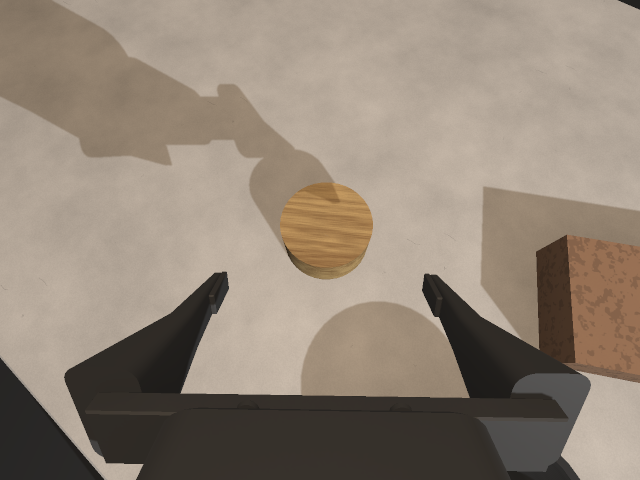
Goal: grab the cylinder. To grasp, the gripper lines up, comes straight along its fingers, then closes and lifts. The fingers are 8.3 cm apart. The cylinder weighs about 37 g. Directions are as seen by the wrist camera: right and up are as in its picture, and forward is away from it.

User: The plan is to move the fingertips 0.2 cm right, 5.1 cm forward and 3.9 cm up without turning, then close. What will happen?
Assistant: The fingers miss it, and close on air.

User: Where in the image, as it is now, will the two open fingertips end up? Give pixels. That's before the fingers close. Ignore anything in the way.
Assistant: (255, 201) and (399, 202)

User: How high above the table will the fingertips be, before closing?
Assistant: 3.3 cm

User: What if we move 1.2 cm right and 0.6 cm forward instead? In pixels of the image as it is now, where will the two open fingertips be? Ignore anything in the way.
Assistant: (258, 278) and (445, 280)

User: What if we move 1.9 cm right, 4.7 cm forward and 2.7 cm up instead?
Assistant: (284, 223) and (432, 224)
